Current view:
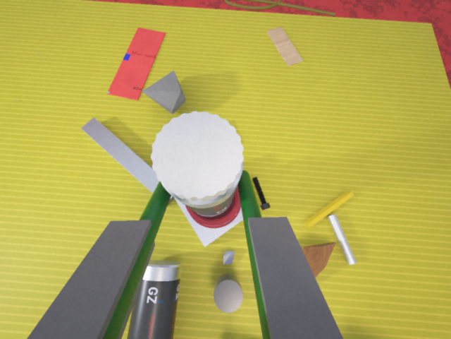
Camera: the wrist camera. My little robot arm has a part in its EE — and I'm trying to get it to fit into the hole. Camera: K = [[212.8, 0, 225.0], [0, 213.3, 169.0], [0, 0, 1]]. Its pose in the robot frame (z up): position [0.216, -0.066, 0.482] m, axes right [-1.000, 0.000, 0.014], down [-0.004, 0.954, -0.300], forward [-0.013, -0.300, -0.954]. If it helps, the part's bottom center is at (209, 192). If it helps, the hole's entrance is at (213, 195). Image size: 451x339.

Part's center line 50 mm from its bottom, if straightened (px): (205, 179)
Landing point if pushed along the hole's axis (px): (210, 195)
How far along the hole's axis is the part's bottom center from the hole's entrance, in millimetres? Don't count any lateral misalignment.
Can't tell exactly from nearly end-on: roughly 7 to 31 mm. A side view would settle it.
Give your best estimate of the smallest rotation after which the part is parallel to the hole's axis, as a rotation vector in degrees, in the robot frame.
[1, 0, 0]
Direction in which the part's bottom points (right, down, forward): [-0.02, 0.28, 0.96]
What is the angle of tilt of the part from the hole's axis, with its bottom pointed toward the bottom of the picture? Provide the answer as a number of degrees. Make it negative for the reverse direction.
-1
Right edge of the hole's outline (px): (236, 195)
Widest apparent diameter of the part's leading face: 44 px
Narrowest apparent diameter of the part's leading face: 43 px
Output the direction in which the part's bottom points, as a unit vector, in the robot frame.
[0.01, -0.02, -1.00]
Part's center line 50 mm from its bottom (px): (206, 181)
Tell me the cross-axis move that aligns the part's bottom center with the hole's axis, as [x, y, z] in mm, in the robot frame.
[-2.8, -0.4, 0.0]
